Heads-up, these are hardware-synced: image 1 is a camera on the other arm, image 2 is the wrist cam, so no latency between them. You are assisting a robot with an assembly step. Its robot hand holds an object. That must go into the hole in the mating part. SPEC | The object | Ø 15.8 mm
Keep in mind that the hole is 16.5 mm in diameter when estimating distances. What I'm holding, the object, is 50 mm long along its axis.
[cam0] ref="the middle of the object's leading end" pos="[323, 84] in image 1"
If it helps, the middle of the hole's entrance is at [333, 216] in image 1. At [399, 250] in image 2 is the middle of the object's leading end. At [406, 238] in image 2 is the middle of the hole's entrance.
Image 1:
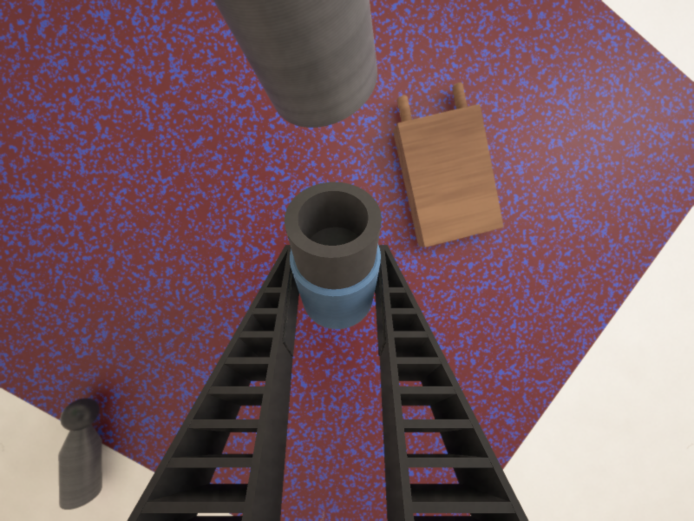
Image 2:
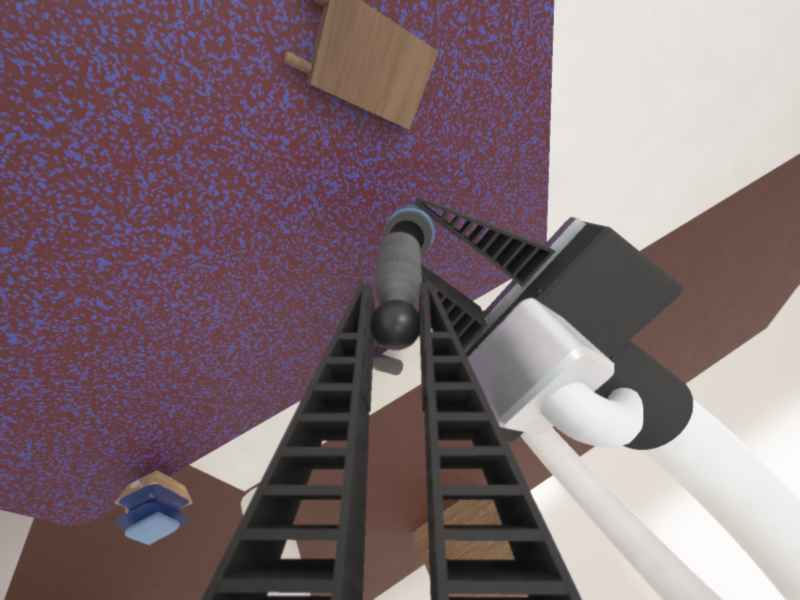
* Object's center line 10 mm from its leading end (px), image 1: [299, 9]
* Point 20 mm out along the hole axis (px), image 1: [328, 142]
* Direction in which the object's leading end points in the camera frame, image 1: [0.20, 0.27, 0.94]
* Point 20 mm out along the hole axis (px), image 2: [402, 245]
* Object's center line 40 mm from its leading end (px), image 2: [396, 318]
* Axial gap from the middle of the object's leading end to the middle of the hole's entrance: 29.9 mm
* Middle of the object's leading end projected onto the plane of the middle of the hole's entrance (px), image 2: [406, 239]
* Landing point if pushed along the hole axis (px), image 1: [332, 216]
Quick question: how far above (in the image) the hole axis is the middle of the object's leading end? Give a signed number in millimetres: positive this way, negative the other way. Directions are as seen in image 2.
-0.2
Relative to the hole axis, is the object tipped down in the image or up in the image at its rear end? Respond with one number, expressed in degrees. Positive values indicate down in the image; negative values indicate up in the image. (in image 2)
18.4
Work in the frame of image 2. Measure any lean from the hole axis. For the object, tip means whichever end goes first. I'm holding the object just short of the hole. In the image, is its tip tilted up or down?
Up
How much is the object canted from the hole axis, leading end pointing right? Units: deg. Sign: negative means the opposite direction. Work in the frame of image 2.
-4.7
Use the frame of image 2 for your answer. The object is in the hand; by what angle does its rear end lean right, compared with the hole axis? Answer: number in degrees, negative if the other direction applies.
4.7
